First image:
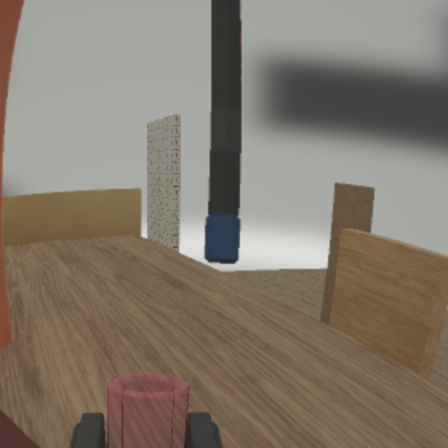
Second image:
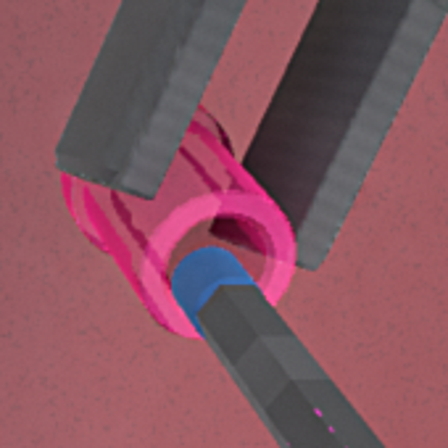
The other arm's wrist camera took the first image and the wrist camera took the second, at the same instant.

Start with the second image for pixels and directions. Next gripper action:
Move the gripped pencil 11.1 mm to the right and 9.8 mm toward the bottom of the picture. Then slide it straight in.
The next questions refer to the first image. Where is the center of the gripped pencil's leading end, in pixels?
(221, 263)
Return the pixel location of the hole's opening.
(148, 383)
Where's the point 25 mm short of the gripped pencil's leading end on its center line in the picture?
(225, 146)
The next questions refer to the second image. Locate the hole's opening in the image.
(218, 267)
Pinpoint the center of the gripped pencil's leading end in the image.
(203, 276)
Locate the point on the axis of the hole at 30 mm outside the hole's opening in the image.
(296, 370)
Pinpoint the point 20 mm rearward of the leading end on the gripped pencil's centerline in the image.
(260, 353)
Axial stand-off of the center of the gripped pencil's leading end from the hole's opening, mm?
27.7 mm
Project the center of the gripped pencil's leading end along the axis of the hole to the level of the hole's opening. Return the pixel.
(138, 189)
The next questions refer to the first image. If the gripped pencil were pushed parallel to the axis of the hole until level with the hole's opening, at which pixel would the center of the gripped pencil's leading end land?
(212, 390)
